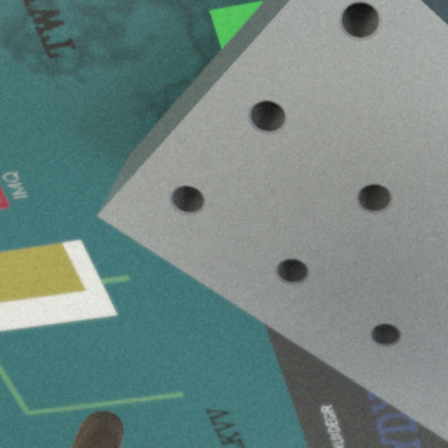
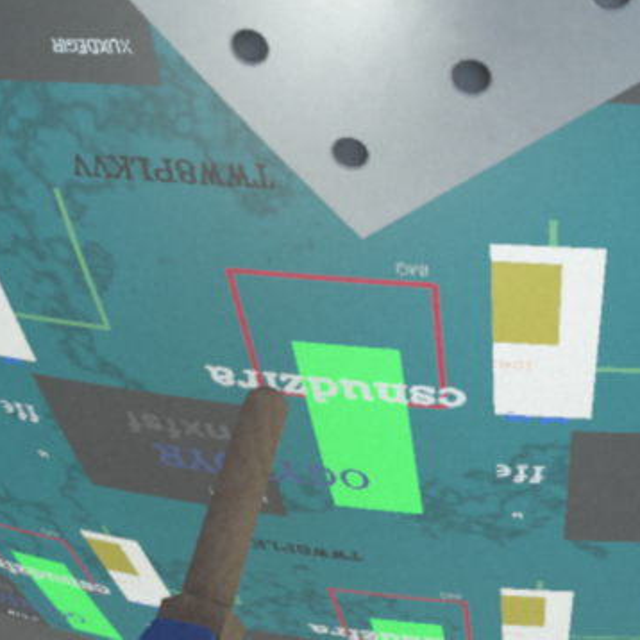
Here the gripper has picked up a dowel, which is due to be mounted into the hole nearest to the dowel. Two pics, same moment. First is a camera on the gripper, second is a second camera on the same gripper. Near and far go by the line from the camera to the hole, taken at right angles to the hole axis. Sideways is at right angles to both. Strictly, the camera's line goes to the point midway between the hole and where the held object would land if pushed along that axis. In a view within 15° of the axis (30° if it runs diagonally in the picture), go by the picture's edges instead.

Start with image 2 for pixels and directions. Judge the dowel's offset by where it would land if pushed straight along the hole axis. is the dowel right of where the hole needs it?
yes
